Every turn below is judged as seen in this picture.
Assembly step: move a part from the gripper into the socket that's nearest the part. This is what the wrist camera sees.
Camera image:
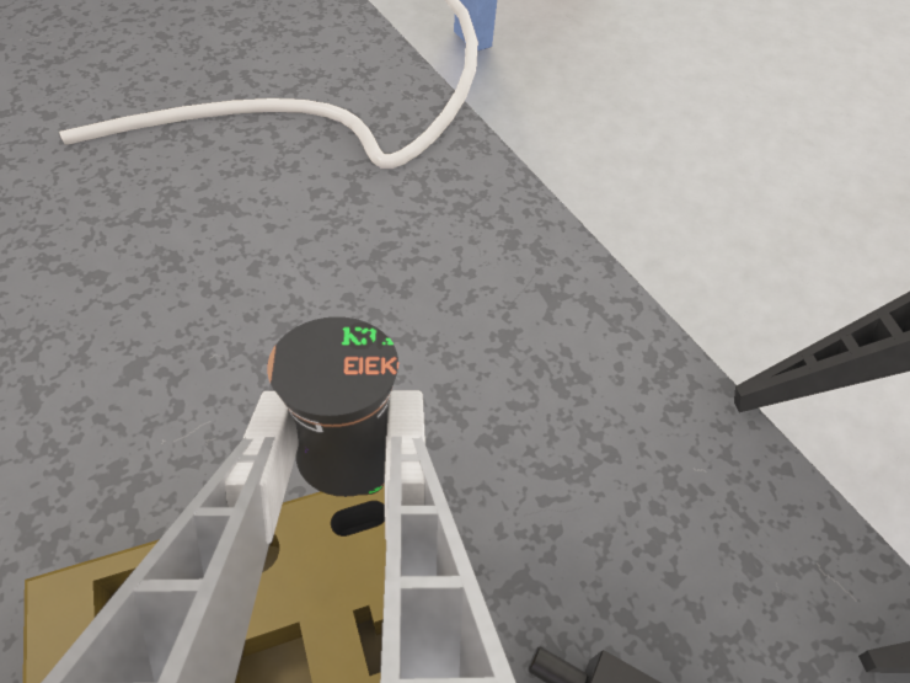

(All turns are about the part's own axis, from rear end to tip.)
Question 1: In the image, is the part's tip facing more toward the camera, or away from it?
Away
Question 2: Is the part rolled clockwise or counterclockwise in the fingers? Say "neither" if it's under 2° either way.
neither
